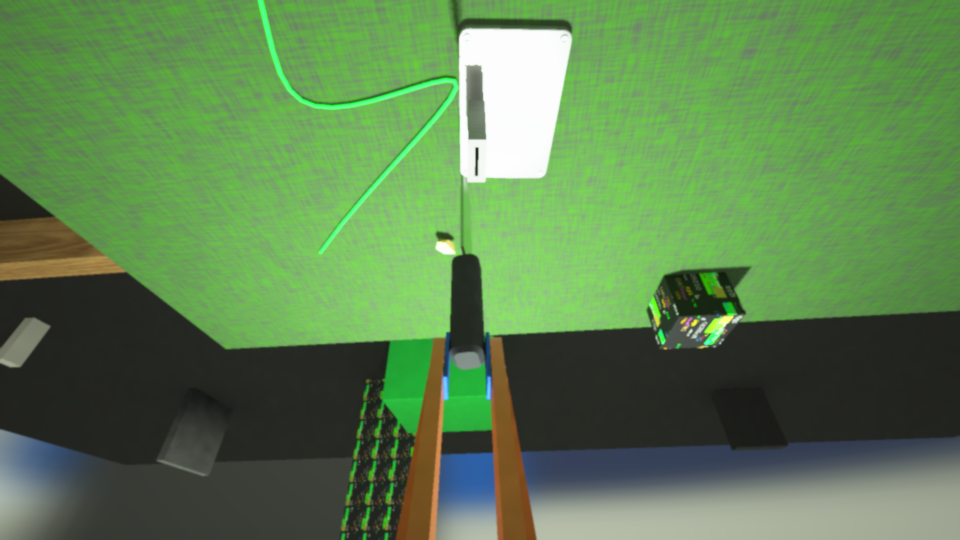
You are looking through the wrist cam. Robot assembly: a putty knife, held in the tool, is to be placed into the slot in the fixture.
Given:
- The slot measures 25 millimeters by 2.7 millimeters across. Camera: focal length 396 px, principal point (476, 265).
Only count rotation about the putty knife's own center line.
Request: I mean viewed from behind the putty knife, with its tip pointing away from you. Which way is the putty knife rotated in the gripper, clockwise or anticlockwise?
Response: Anticlockwise
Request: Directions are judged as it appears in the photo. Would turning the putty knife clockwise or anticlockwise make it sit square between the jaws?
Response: Clockwise
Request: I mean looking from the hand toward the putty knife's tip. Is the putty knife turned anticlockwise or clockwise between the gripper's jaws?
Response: Anticlockwise
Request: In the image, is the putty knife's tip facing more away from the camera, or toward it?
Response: Away
